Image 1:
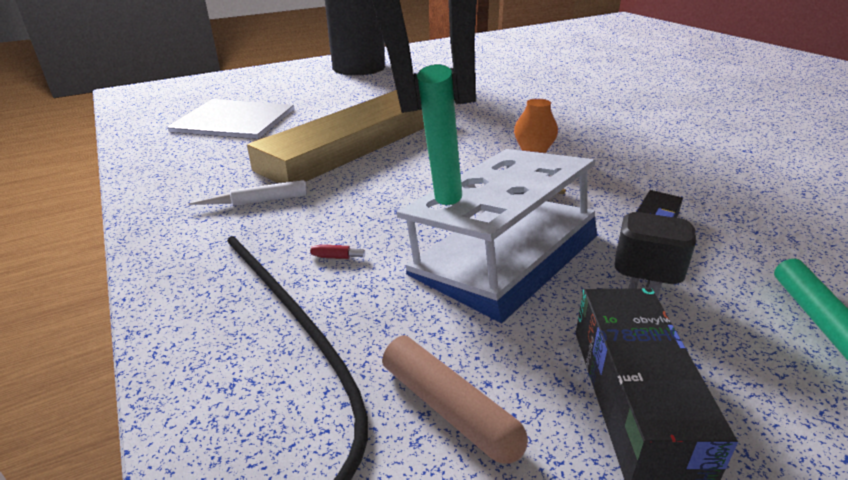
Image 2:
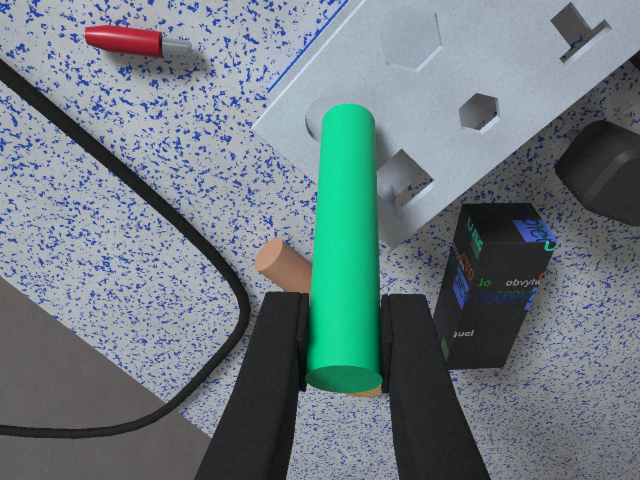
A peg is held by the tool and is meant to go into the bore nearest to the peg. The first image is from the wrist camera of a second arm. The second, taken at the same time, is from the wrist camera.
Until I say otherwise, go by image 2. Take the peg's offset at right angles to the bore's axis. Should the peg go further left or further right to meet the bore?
left
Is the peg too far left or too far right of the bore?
right
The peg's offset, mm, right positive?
5.5 mm
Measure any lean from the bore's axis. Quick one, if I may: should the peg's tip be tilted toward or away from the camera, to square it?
Away
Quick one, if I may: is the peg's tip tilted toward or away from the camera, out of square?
Toward
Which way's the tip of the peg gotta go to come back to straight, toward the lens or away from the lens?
Away
